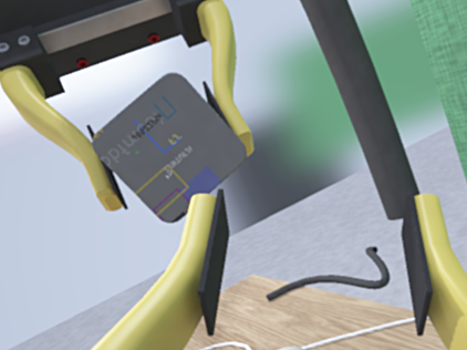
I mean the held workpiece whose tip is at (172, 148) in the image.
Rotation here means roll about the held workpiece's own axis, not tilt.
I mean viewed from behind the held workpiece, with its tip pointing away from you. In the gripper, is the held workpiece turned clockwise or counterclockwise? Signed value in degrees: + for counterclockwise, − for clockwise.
-19
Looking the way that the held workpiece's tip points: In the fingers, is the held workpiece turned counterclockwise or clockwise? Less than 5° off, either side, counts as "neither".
clockwise
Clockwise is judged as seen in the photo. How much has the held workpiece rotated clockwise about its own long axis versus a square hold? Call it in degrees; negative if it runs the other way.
-19
